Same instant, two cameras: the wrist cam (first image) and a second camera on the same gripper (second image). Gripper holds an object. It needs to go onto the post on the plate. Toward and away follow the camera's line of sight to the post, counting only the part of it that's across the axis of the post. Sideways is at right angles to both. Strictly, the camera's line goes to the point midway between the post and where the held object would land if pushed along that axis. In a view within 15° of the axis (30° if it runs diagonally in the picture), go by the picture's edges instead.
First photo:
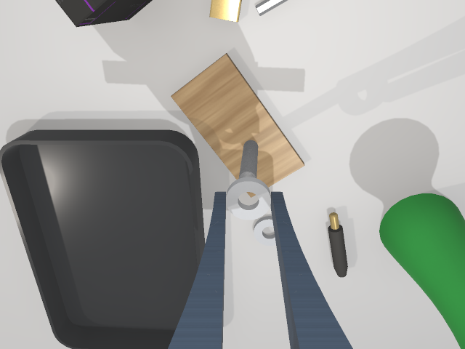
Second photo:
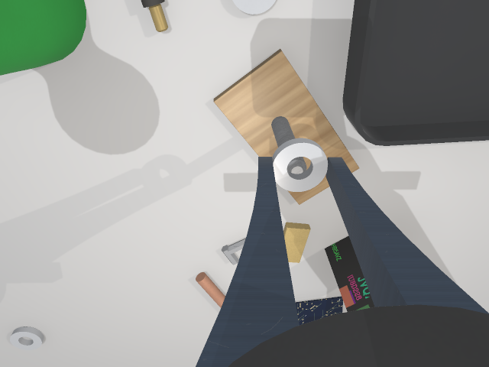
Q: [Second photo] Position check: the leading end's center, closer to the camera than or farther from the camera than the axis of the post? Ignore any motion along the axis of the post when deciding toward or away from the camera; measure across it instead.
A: Closer
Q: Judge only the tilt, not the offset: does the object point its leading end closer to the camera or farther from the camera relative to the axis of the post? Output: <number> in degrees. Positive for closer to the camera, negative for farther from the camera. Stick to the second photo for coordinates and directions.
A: -2.0
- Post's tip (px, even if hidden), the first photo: [247, 181]
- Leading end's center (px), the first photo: [248, 196]
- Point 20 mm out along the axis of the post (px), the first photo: [245, 201]
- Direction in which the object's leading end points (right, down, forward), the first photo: [0.06, -0.45, 0.89]
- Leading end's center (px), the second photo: [298, 162]
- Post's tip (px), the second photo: [297, 171]
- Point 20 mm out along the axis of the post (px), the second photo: [307, 199]
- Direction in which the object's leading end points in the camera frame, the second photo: [-0.05, -0.52, 0.85]
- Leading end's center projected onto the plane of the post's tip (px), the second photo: [296, 158]
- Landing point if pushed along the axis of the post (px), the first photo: [248, 192]
